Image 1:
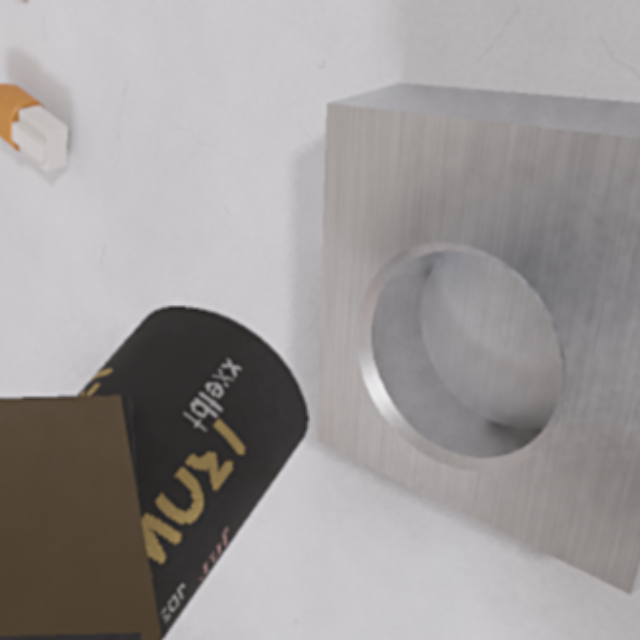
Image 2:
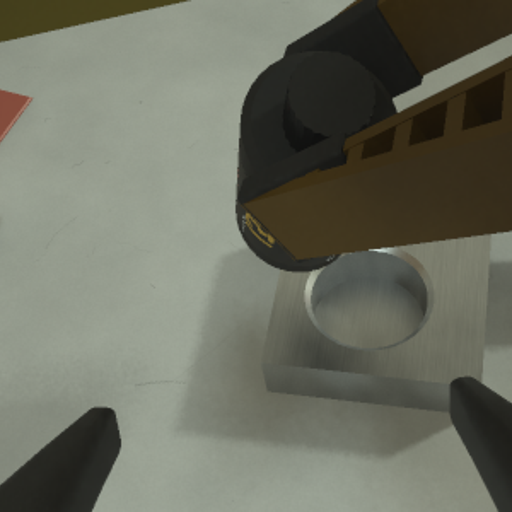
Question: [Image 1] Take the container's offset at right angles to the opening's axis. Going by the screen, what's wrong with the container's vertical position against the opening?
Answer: It's high

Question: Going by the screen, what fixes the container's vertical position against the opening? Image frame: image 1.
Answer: Bring it lower

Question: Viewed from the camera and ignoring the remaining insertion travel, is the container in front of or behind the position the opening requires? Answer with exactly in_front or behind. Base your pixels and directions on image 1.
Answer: behind

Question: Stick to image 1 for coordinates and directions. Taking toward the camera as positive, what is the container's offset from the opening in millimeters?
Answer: -15.0 mm

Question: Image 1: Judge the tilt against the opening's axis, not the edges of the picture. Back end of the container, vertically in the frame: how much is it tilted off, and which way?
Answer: 24°, down
